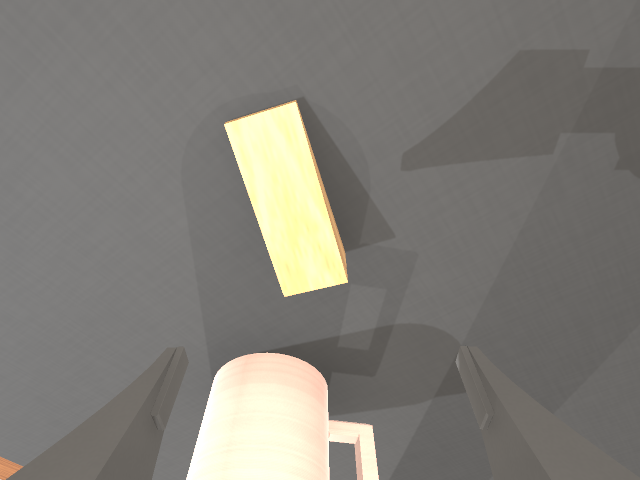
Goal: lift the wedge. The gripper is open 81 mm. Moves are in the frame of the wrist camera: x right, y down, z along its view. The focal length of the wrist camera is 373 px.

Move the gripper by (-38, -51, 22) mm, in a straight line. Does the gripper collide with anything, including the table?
No
